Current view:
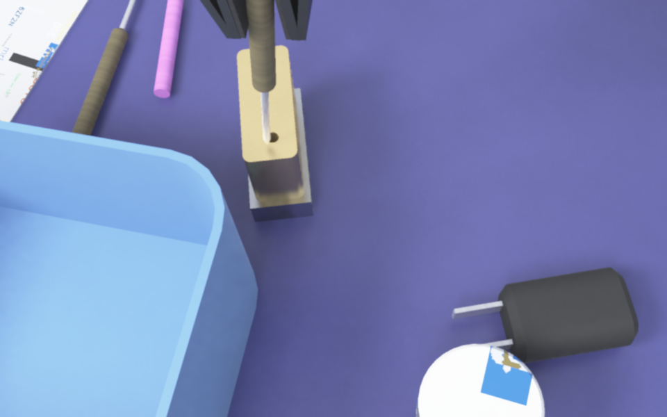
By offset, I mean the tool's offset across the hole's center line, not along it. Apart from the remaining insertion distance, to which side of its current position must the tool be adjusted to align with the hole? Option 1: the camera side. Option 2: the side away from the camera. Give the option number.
2
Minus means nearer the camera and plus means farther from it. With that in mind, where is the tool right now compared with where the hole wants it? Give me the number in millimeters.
-2.5 mm
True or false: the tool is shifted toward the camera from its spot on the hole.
True
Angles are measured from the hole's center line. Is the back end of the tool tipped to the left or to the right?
right
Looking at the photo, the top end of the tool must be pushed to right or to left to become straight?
left
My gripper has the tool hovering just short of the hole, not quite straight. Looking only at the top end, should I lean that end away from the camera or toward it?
Away from the camera.
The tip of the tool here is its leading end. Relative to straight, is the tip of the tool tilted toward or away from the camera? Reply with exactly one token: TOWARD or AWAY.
AWAY
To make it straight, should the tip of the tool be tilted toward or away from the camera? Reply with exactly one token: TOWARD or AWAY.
TOWARD
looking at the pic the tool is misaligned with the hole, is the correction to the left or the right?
to the right
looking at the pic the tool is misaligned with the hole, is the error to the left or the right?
to the left
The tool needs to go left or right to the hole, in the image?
Right
